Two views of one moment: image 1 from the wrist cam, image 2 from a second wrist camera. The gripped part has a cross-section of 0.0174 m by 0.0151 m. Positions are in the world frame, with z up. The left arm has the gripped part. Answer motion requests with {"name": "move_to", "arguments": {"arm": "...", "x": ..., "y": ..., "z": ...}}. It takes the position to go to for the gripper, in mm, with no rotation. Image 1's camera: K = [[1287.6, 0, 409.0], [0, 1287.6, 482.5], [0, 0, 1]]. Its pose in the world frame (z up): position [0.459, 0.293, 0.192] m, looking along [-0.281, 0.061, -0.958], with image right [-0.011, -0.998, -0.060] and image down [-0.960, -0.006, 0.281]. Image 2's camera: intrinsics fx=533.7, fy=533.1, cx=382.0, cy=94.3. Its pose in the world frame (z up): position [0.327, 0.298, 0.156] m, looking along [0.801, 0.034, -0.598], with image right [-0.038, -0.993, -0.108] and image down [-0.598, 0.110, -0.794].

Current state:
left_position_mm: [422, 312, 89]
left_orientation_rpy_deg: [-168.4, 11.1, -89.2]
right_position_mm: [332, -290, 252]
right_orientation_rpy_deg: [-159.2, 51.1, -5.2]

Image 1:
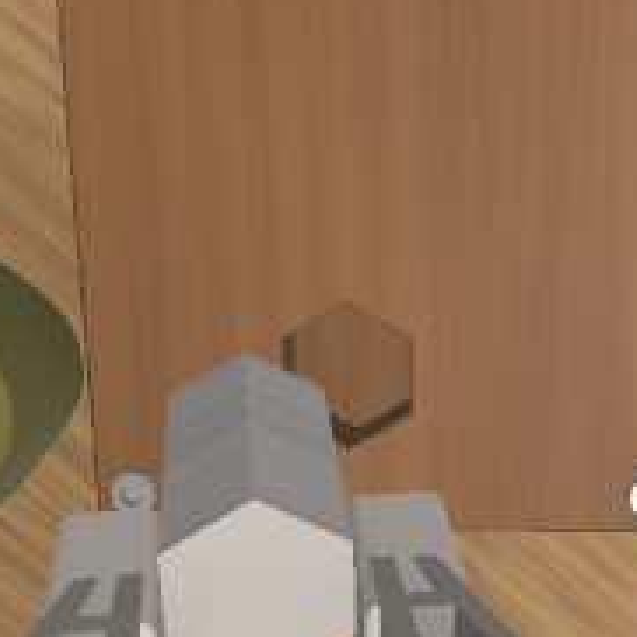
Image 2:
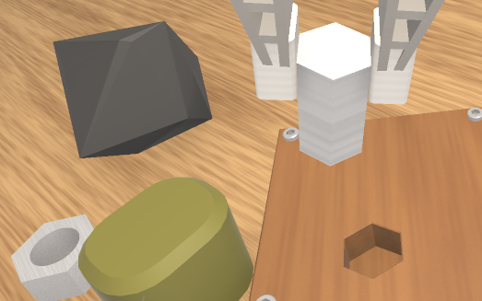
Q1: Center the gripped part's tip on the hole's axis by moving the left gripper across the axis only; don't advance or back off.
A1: {"name": "move_to", "arguments": {"arm": "left", "x": 419, "y": 307, "z": 89}}
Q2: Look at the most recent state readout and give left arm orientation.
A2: [-168.4, 11.1, -89.2]
